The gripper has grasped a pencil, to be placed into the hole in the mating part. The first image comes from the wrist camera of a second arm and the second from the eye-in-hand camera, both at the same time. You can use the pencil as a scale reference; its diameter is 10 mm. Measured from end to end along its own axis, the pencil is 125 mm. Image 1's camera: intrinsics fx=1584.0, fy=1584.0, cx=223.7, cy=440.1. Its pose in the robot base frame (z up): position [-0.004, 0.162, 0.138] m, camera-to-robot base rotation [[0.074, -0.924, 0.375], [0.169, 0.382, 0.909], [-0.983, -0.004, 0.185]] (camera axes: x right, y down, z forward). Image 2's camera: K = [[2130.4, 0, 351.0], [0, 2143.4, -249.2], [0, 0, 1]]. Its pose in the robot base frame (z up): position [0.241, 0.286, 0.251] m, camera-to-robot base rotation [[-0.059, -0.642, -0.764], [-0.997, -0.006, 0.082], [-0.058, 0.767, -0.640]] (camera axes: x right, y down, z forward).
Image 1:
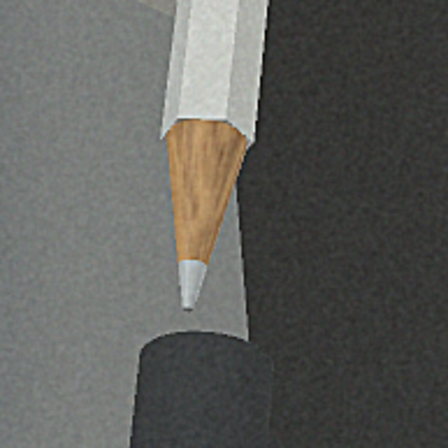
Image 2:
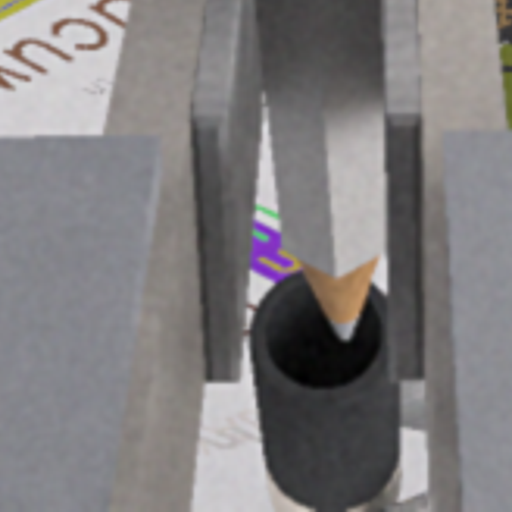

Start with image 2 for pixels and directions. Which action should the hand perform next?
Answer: Move the pencil 2 mm left and 2 mm farther from the camera. Then push it straight in.
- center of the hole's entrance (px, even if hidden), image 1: [207, 357]
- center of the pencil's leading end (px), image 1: [187, 309]
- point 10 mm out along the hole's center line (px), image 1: [215, 268]
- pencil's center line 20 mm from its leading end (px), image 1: [207, 137]
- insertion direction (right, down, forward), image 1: [-0.08, 0.94, -0.34]
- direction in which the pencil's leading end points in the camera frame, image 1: [-0.09, 0.93, -0.34]
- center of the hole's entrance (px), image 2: [323, 333]
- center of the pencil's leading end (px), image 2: [344, 333]
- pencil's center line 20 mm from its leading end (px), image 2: [336, 218]
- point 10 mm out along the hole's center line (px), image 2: [319, 281]
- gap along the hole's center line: 4 mm
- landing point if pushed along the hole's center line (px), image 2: [345, 355]
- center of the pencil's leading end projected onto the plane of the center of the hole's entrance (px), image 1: [183, 348]
